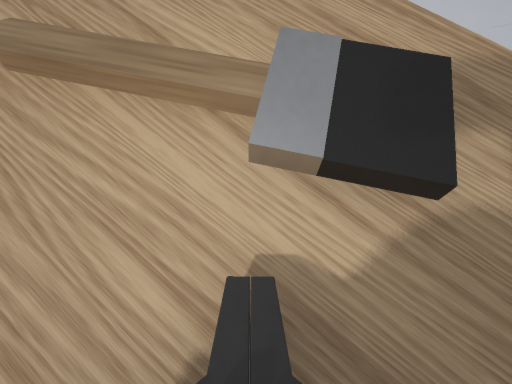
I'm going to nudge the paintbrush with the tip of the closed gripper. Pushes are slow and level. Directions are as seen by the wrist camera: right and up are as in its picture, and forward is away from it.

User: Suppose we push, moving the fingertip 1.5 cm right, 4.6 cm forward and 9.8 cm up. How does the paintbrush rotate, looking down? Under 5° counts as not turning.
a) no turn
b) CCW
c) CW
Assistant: b

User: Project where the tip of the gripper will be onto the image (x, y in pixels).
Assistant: [285, 37]
